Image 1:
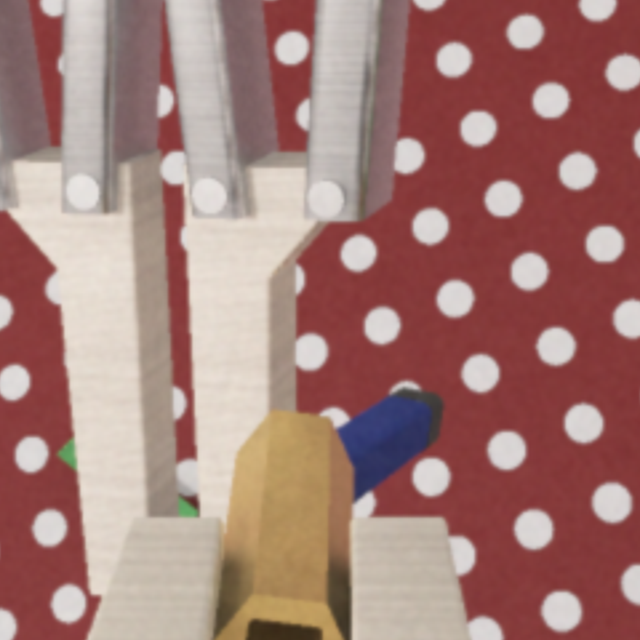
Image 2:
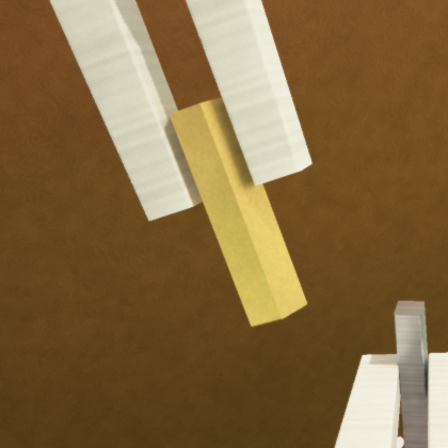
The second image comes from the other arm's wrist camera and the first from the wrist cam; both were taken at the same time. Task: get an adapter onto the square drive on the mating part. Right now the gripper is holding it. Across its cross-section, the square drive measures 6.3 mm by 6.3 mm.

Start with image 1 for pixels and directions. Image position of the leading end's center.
x=294, y=459
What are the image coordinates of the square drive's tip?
x=135, y=610
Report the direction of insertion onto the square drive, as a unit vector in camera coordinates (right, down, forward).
[0.30, -0.01, 0.95]
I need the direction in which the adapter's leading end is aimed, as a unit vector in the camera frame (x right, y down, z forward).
[0.03, -0.23, 0.97]
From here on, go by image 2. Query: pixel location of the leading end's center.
x=278, y=312
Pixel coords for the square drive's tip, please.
x=409, y=307
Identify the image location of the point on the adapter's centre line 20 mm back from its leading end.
x=242, y=218
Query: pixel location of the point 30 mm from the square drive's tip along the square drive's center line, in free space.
x=400, y=188
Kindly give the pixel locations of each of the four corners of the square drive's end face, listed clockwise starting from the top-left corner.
x=398, y=300, x=424, y=301, x=420, y=315, x=393, y=314
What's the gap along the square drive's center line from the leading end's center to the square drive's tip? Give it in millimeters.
14.0 mm
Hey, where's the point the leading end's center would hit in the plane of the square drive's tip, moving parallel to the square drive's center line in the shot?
x=286, y=371
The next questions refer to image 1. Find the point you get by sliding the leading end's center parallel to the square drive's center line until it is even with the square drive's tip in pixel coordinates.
x=329, y=437
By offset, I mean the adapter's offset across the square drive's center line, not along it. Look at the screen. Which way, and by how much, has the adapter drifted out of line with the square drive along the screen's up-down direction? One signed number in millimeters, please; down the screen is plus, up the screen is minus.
-22.7 mm
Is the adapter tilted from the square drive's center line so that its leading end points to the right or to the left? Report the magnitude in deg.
Left, 15.5 degrees
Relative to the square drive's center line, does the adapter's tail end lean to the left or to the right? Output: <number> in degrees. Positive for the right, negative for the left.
15.5
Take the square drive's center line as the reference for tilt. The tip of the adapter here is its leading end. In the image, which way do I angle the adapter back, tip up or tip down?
Tip down
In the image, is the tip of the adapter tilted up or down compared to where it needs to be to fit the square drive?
up
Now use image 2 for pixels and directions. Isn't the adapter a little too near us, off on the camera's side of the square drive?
Yes
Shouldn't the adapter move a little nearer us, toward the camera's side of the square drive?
No
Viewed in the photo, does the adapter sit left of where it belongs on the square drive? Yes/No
Yes
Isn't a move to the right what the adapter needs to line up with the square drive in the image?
Yes
